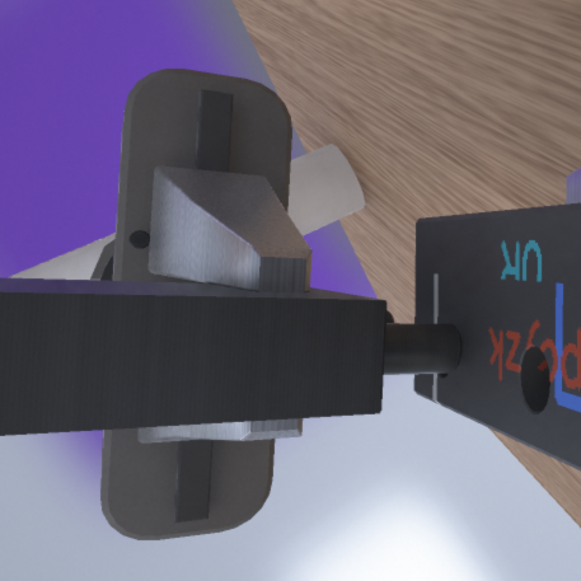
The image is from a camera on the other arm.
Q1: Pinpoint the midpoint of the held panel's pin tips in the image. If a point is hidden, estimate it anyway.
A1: [418, 338]

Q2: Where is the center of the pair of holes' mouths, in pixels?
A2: [482, 363]

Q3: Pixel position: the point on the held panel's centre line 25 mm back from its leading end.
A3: [271, 339]

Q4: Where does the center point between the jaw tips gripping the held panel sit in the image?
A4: [279, 344]

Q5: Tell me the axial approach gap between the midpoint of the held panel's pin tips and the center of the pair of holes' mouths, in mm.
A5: 1

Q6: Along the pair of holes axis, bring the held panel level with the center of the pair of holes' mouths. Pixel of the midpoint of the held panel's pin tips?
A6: [423, 338]

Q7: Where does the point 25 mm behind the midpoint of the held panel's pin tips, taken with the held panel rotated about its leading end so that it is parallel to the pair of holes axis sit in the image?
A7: [271, 346]

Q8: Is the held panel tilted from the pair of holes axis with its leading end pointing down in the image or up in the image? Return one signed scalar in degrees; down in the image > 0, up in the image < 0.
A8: 2.5

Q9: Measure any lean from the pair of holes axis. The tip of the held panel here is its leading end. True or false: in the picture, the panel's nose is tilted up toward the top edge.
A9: False

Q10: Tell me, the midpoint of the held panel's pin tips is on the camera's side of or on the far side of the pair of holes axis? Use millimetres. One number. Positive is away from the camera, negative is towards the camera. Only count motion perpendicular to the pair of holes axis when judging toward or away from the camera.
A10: 26
